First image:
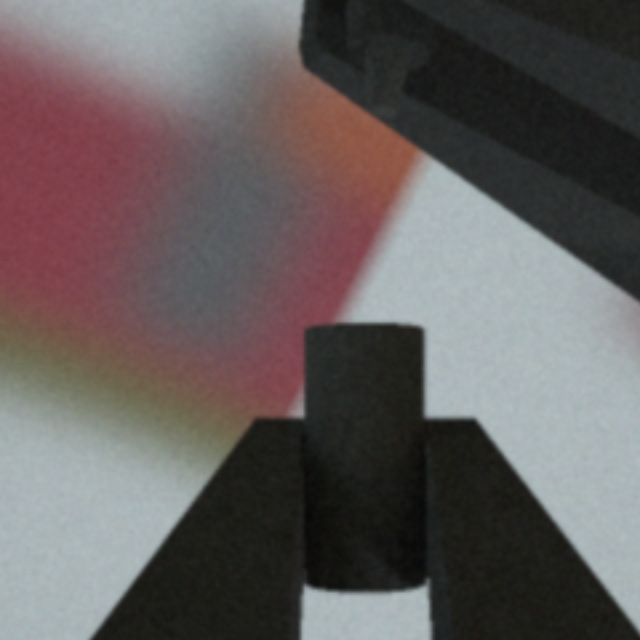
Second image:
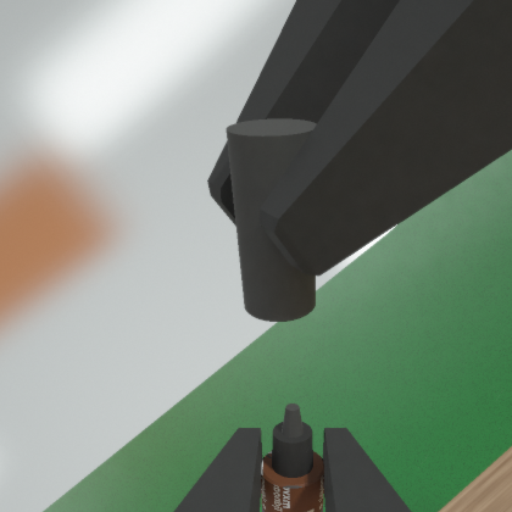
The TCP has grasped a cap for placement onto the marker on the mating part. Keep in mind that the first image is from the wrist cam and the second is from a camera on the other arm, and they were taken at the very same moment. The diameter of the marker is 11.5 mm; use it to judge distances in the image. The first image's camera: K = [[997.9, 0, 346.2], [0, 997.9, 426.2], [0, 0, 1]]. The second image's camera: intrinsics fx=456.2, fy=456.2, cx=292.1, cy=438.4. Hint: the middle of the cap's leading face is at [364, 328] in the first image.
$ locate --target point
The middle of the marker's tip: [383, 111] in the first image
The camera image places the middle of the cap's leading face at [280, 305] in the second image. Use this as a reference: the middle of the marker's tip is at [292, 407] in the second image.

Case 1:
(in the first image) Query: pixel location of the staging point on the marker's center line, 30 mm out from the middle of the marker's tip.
[361, 350]

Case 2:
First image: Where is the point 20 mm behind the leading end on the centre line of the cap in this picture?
[365, 489]

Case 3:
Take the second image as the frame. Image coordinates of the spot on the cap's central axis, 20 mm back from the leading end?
[275, 203]

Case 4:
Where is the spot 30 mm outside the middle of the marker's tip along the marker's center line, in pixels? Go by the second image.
[292, 286]

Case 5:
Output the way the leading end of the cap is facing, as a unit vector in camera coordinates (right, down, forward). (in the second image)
[0.02, 0.73, 0.69]

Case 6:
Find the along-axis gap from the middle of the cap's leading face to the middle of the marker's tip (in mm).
27

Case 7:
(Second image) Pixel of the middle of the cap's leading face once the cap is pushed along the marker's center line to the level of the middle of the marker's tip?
[281, 410]

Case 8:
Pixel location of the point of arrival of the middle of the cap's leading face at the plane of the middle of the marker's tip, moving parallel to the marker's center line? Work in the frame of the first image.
[382, 121]

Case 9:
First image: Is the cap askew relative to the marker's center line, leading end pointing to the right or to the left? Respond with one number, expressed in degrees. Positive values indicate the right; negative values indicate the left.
-5

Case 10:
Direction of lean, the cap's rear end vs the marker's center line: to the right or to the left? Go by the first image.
Right

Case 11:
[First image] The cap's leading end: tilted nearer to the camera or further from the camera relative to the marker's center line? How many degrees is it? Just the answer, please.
5 degrees nearer

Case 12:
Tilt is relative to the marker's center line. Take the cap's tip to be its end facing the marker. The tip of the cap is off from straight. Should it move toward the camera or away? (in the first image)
away

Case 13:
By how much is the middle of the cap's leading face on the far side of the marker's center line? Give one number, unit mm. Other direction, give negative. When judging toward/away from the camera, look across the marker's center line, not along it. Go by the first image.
3

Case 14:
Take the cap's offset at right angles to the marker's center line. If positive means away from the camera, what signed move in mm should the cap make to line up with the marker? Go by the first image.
-3 mm
